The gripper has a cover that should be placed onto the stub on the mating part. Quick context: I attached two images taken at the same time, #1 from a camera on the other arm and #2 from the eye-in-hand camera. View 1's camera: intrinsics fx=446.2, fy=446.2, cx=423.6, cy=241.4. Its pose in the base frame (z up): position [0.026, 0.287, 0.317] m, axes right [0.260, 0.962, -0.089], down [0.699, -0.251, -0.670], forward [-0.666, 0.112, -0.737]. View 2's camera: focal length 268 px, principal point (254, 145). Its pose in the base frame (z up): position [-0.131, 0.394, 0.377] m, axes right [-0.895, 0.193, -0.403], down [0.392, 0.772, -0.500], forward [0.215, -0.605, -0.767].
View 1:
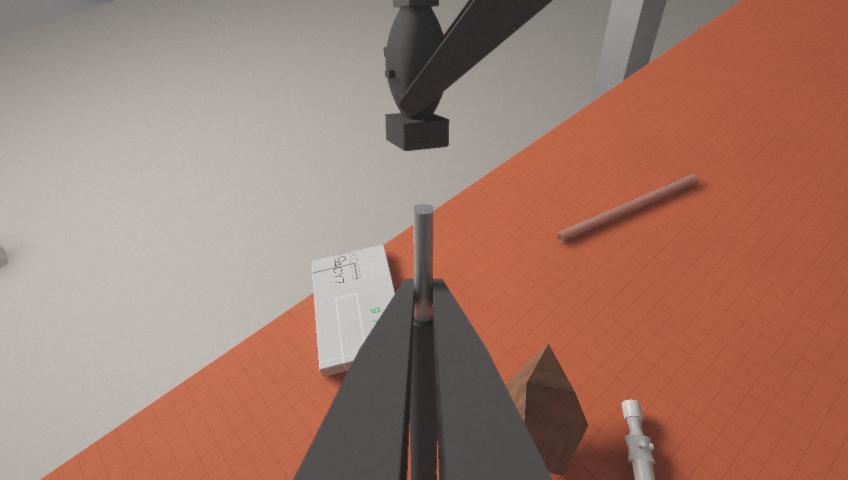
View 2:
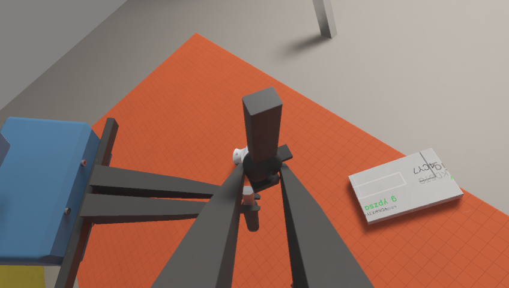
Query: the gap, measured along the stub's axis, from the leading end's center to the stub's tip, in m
0.0181
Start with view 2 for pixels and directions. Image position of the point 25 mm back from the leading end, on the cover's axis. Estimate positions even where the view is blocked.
(262, 162)
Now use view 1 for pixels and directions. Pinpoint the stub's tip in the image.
(423, 208)
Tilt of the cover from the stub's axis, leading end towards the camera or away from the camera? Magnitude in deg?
0°
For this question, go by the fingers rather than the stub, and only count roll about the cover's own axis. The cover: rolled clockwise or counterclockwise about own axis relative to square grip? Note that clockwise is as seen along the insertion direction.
counterclockwise
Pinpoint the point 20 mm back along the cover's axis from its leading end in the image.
(416, 76)
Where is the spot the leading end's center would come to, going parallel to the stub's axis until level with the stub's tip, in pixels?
(416, 197)
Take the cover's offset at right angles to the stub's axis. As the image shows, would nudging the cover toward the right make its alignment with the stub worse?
No
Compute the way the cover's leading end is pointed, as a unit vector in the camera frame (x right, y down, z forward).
[0.00, 0.90, 0.43]
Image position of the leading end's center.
(416, 143)
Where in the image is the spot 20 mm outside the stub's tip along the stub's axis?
(423, 145)
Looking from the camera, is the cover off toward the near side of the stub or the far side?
Far side
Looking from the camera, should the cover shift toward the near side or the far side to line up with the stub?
Near side
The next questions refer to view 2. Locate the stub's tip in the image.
(247, 190)
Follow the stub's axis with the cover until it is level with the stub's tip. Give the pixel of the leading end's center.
(262, 187)
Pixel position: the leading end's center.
(262, 178)
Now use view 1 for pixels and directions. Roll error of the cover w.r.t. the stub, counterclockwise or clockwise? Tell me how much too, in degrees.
24° counterclockwise
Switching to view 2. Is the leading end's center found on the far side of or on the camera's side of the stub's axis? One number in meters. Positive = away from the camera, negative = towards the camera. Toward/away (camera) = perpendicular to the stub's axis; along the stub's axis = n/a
0.0012
